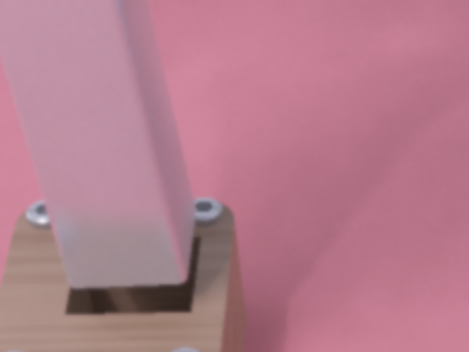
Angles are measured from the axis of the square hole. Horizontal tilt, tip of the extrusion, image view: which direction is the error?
Right
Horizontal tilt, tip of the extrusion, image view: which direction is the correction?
Left
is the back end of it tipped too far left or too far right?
left
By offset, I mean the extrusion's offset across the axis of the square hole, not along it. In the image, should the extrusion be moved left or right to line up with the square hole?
Left
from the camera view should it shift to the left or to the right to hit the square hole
to the left
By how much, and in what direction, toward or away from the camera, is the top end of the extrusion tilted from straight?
5° toward the camera
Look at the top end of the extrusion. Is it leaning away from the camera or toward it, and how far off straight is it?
Toward the camera, 5 degrees
